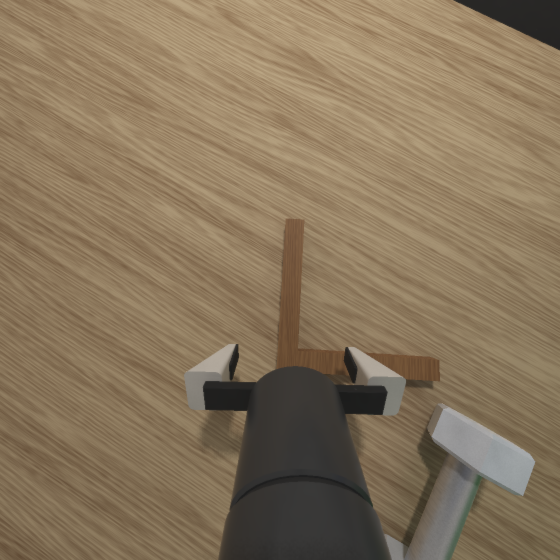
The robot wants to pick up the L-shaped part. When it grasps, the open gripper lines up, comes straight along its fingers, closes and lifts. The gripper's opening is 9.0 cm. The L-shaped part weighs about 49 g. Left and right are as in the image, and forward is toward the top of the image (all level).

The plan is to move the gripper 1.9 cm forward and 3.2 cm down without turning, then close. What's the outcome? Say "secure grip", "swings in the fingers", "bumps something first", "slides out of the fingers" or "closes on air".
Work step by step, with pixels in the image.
Open fingertips: (245, 324) and (334, 327)
Their height above the table: 1.1 cm
Way in: clear.
The fingers overlap it by 0.6 cm from their tips.
Width at the pads: 1.9 cm
Once gripped, the pads press on it head-on.
Weight: about 49 g
Center of mass: (325, 325)
The pads can hold that.
Answer: secure grip

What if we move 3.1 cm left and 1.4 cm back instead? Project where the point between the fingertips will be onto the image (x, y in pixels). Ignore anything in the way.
(255, 369)

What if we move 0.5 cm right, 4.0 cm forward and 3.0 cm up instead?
(299, 305)
